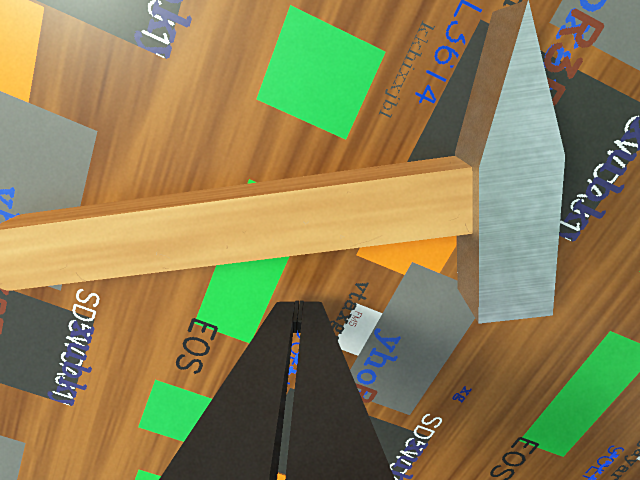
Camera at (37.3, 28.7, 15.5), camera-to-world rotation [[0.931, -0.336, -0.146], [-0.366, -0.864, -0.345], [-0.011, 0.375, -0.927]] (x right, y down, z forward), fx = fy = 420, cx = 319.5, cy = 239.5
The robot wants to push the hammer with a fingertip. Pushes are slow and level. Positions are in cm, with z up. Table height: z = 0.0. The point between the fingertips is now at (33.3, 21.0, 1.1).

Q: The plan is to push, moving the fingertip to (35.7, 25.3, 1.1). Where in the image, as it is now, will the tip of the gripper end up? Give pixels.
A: (316, 184)

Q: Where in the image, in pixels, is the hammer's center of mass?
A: (474, 203)

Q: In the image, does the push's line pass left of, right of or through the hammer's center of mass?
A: Left of it

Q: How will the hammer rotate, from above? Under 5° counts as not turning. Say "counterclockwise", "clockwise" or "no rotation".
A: clockwise

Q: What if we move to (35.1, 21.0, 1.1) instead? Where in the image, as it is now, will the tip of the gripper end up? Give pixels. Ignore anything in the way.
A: (342, 291)

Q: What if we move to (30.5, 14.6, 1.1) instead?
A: (297, 439)

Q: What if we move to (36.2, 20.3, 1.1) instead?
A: (376, 298)
